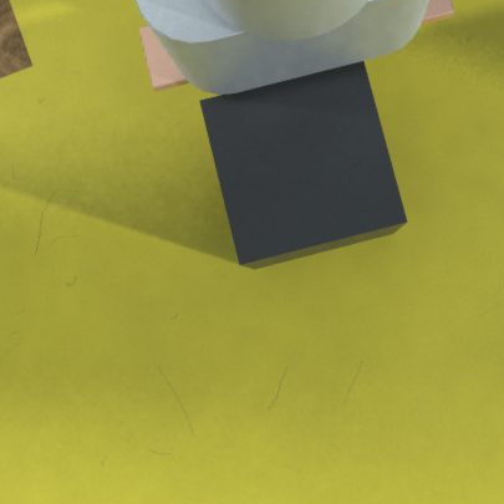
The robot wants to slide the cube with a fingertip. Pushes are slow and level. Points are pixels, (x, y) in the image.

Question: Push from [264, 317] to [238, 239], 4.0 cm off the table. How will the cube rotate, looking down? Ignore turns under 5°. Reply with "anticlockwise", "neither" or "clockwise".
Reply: clockwise

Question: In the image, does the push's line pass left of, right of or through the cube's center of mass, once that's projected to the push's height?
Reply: Left of it

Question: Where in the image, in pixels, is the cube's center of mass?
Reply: [304, 172]

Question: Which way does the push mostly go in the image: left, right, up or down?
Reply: up
